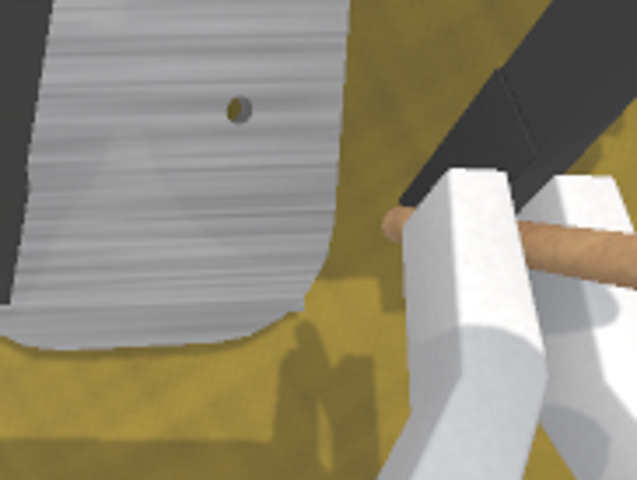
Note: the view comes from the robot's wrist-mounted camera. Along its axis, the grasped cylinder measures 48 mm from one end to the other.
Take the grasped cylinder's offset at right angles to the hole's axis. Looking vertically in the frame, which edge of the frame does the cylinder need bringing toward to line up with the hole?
The top edge

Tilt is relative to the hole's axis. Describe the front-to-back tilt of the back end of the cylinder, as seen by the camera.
Leaning toward the camera

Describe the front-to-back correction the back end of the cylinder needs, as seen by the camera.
Leaning away from the camera

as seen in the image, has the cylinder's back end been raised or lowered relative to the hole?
it's been raised.
